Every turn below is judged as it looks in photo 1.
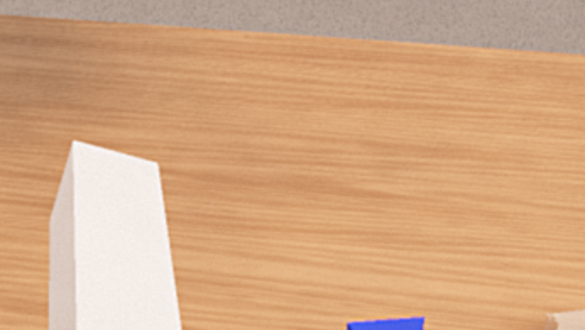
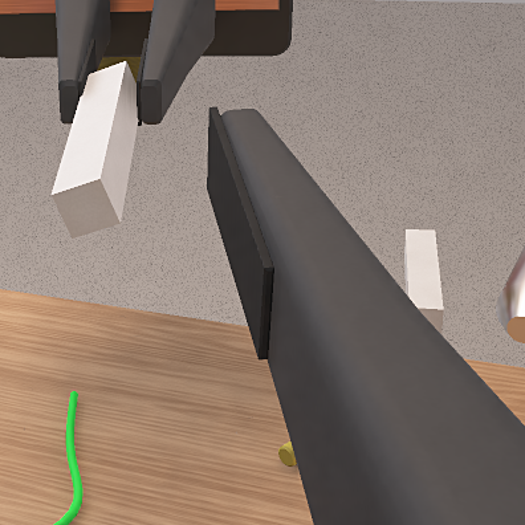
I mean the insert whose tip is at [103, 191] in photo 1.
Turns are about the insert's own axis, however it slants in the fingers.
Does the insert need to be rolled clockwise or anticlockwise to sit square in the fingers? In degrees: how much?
21° anticlockwise
